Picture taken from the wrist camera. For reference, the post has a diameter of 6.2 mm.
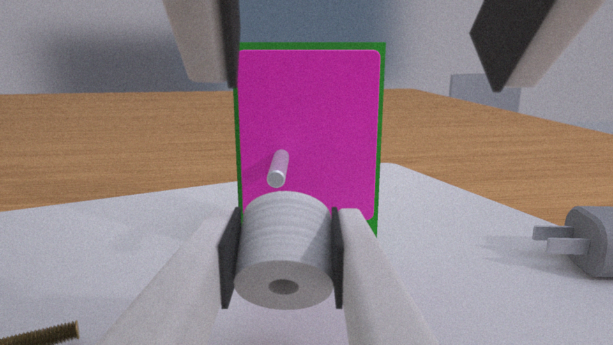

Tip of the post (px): (275, 179)
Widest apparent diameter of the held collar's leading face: 87 px
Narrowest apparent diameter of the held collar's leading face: 53 px
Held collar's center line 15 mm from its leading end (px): (284, 269)
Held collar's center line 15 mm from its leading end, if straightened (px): (284, 243)
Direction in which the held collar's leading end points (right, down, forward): [0.01, -0.72, 0.69]
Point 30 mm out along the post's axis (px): (267, 211)
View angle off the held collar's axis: 53°
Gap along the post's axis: 33 mm
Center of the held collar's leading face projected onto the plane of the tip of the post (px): (292, 181)
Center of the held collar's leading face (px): (287, 219)
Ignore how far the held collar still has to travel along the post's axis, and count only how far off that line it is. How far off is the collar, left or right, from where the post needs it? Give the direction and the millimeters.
5 mm right
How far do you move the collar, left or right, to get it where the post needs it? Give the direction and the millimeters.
5 mm left
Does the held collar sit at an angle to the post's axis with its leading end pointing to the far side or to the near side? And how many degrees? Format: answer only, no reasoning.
Near side, 30°
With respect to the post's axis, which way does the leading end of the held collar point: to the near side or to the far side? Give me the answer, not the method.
Near side
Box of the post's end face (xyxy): [268, 172, 283, 186]
